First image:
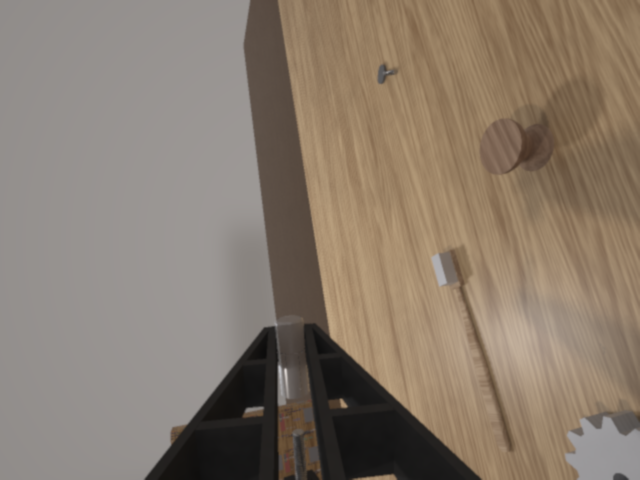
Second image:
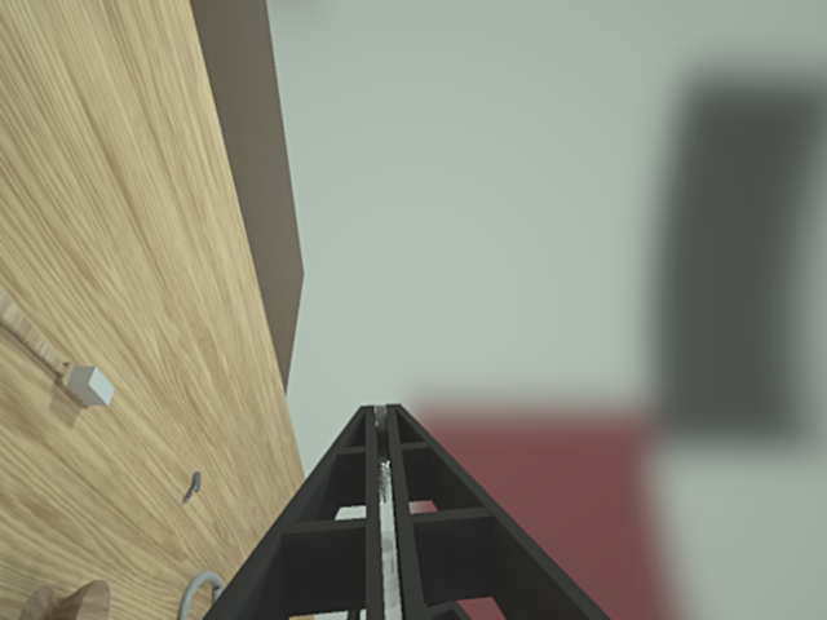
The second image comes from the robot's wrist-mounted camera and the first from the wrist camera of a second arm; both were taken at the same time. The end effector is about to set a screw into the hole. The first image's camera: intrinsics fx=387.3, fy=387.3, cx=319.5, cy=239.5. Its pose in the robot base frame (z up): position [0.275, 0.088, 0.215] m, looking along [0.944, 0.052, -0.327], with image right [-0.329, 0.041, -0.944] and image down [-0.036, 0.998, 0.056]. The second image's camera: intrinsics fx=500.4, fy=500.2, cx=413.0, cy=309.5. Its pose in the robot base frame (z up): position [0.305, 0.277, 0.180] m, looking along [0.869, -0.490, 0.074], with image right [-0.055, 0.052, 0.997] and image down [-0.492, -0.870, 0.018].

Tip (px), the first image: (298, 431)
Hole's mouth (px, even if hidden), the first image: (295, 392)
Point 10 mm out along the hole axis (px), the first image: (297, 420)
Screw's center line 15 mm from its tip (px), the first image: (301, 473)
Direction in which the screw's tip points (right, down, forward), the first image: [-0.06, -1.00, -0.06]
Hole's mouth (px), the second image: (385, 545)
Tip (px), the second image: (382, 498)
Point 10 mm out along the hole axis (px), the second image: (384, 522)
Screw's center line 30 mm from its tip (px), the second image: (381, 417)
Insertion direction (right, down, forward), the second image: [-0.01, 0.87, 0.49]
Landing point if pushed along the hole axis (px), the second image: (383, 534)
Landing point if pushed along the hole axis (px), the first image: (294, 387)

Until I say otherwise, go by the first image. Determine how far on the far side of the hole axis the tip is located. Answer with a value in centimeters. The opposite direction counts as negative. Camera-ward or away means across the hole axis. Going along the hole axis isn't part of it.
0.34

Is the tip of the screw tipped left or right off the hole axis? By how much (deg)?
Right, 1 deg

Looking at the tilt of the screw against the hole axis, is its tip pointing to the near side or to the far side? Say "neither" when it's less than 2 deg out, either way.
neither

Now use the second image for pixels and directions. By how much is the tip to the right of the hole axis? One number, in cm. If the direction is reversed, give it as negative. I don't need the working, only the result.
-0.05
